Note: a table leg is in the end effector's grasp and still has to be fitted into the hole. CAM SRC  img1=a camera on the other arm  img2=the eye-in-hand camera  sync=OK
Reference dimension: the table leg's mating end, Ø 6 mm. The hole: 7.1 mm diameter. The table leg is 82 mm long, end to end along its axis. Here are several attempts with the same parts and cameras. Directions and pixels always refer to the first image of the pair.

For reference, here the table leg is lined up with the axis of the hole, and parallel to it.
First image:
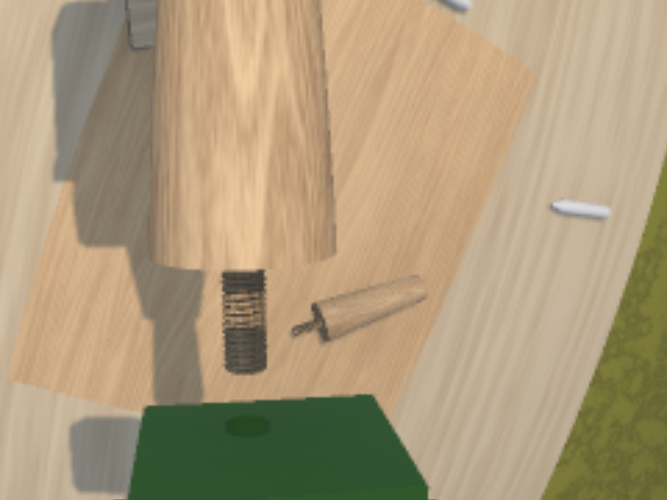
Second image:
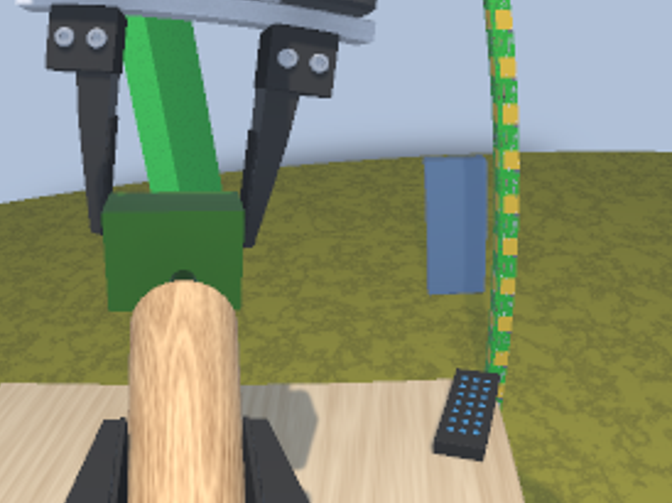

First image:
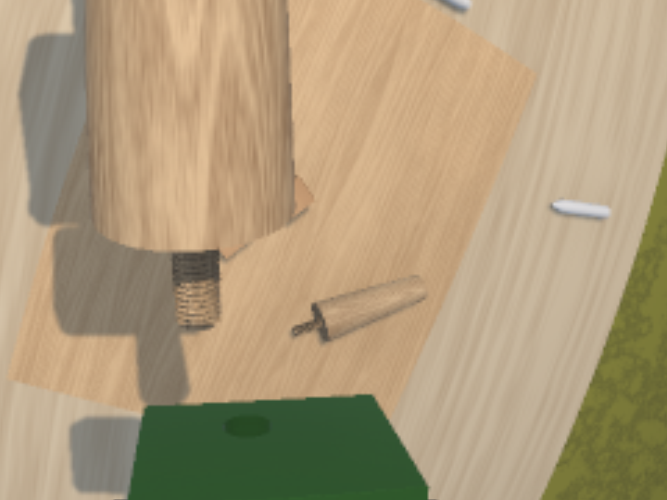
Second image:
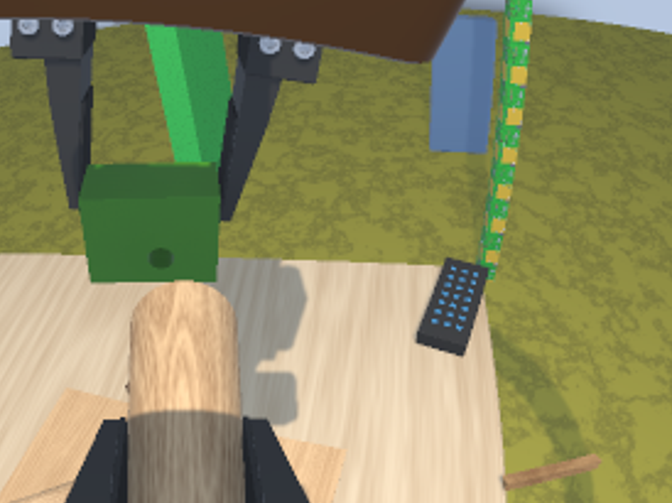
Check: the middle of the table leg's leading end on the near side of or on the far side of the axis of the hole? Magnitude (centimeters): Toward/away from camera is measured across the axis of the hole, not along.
Near side, 0.09 cm

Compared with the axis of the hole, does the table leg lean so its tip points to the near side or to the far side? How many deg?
Far side, 17°
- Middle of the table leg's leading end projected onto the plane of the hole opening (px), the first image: [205, 430]

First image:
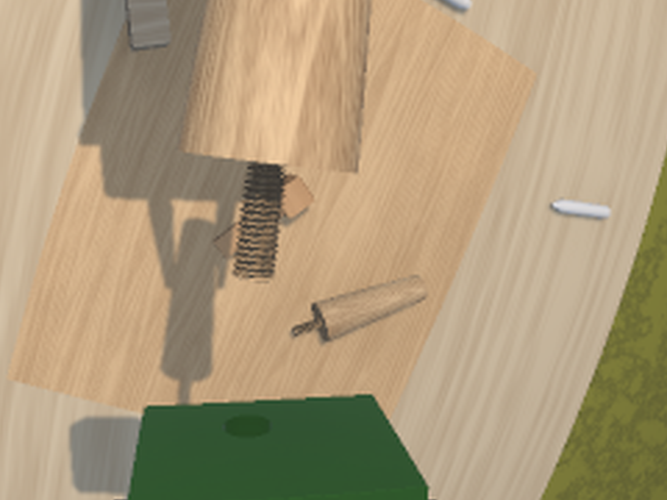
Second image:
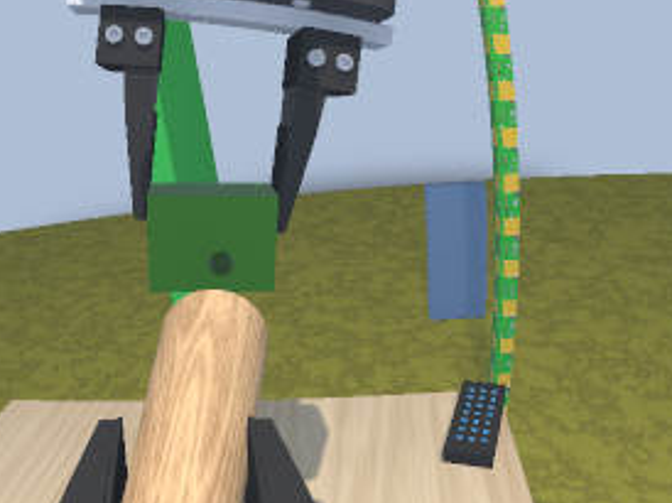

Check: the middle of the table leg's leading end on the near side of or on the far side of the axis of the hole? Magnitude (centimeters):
Far side, 0.46 cm

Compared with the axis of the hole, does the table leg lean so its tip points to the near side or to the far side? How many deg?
Near side, 1°
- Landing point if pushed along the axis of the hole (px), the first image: [256, 411]

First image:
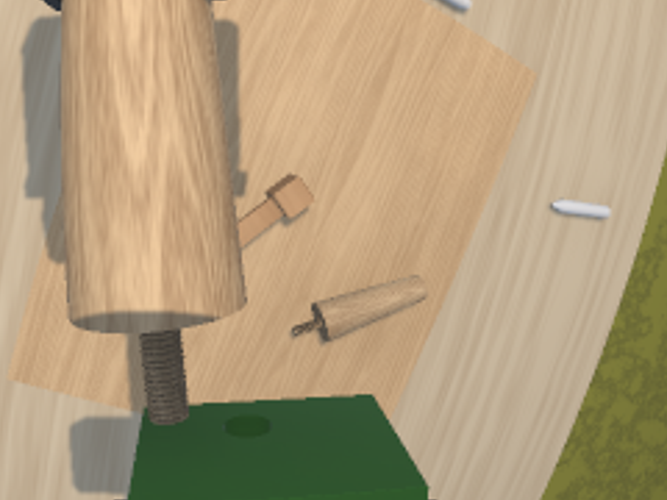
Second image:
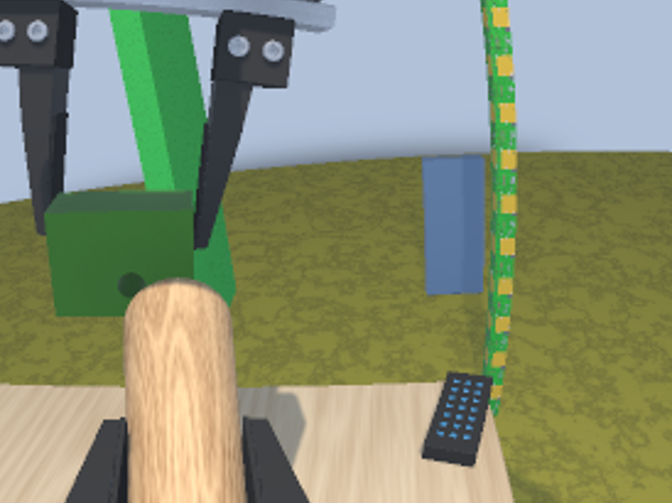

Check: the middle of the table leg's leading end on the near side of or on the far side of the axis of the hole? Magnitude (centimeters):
Far side, 0.17 cm

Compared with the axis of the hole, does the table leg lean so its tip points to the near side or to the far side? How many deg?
Near side, 1°
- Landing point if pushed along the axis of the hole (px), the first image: [169, 425]

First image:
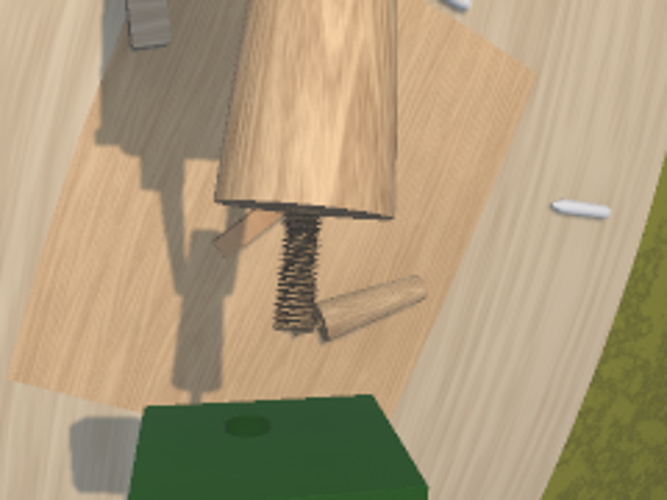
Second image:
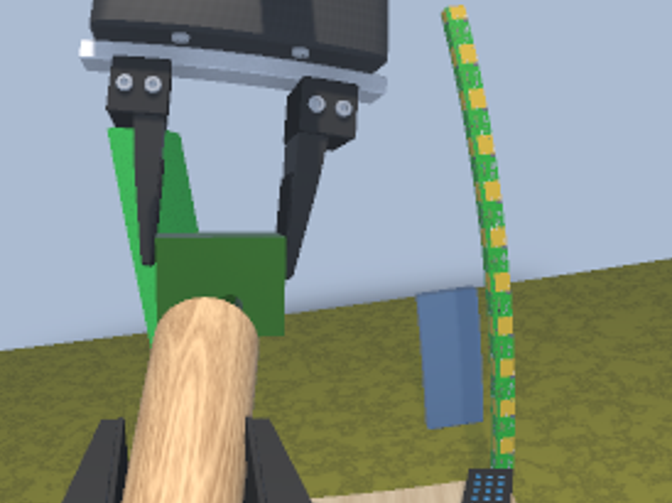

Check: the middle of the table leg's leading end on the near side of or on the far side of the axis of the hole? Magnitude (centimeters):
Far side, 0.07 cm

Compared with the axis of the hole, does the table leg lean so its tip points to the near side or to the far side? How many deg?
Near side, 10°
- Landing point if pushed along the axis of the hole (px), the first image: [293, 422]
